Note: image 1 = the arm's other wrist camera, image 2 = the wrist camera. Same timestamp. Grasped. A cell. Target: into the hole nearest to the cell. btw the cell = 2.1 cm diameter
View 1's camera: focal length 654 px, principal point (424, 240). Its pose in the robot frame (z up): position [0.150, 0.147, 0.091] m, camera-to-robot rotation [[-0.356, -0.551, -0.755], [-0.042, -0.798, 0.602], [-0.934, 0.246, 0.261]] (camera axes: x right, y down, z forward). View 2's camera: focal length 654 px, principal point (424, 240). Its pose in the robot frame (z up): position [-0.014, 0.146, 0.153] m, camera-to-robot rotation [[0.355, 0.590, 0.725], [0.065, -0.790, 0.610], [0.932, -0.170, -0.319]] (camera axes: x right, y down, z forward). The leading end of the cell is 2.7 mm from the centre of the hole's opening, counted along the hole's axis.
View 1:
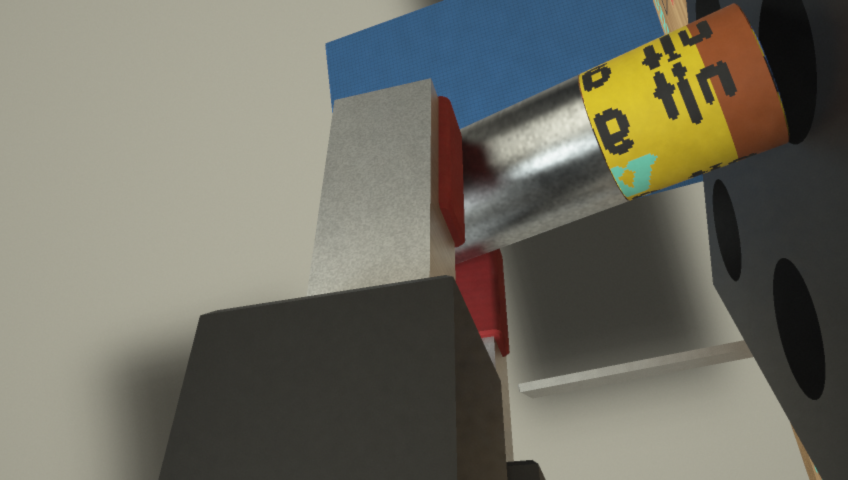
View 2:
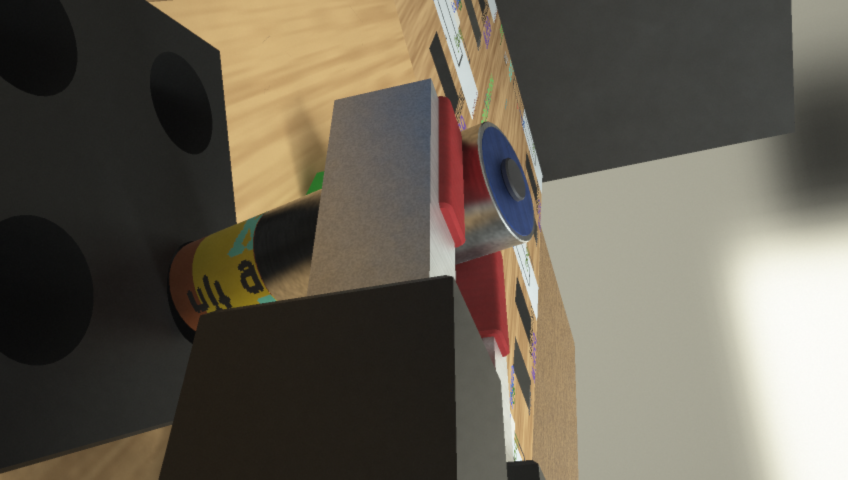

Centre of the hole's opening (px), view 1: (784, 63)
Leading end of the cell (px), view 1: (762, 72)
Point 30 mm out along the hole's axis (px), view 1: (566, 108)
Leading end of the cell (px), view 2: (209, 289)
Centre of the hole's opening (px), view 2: (200, 293)
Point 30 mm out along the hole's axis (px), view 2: (330, 272)
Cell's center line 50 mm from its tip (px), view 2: (407, 217)
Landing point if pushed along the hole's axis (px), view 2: (198, 291)
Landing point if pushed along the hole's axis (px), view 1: (783, 68)
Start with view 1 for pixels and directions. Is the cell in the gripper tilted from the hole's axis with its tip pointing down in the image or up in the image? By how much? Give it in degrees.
Up, 12°
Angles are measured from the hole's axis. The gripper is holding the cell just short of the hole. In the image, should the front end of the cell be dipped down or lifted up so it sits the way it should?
down
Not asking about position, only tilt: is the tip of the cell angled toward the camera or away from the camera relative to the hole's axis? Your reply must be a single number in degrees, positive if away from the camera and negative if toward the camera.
-9
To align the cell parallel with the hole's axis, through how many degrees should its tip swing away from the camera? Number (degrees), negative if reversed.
9
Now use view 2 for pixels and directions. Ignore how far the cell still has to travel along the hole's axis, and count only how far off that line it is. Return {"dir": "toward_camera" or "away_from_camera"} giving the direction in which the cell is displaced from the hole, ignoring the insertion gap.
{"dir": "toward_camera"}
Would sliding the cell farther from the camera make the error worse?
No
